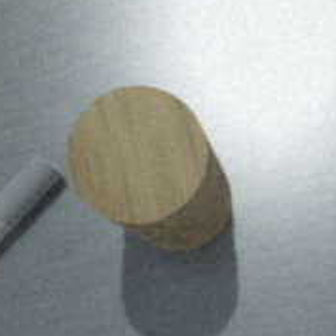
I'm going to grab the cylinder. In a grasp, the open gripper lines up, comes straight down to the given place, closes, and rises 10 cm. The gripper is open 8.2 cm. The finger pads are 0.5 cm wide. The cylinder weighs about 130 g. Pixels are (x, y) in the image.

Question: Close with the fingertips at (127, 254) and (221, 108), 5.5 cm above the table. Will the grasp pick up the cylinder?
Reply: Yes.
